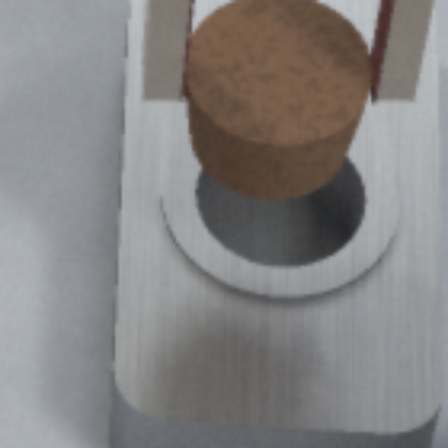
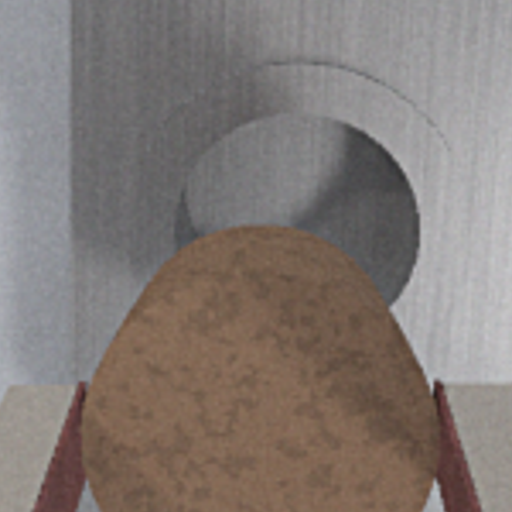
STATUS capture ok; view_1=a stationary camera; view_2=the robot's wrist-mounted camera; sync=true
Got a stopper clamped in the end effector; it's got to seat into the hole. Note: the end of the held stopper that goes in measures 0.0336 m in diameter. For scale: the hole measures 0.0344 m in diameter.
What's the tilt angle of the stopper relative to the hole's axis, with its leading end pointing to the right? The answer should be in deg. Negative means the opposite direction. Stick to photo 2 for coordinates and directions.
0
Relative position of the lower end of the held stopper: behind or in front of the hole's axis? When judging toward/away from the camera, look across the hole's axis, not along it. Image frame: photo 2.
Behind
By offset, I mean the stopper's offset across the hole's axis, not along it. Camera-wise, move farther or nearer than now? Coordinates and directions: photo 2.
Nearer
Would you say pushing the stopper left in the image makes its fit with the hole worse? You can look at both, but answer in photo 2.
Yes
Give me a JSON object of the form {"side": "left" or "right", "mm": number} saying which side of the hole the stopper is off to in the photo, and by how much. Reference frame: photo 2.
{"side": "left", "mm": 4.8}
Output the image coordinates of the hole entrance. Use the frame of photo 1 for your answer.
(280,196)
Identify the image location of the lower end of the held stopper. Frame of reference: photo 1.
(269,134)
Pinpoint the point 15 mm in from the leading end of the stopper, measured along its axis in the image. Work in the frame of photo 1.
(275,89)
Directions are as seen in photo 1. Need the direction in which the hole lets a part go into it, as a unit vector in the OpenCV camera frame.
[0.04, 0.55, 0.84]
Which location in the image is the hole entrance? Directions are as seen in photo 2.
(297,233)
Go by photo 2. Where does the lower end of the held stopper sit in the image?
(261,351)
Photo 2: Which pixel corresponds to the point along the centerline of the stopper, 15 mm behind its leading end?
(259,410)
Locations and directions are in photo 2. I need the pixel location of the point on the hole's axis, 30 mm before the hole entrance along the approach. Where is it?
(302,316)
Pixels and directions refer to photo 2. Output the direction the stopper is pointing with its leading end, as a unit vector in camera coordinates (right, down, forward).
[0.04, -0.23, 0.97]
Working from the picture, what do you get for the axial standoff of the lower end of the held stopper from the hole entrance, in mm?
28.8 mm
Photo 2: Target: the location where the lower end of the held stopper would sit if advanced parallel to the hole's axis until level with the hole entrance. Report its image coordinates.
(263,266)
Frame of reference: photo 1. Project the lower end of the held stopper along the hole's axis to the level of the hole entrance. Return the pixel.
(257,215)
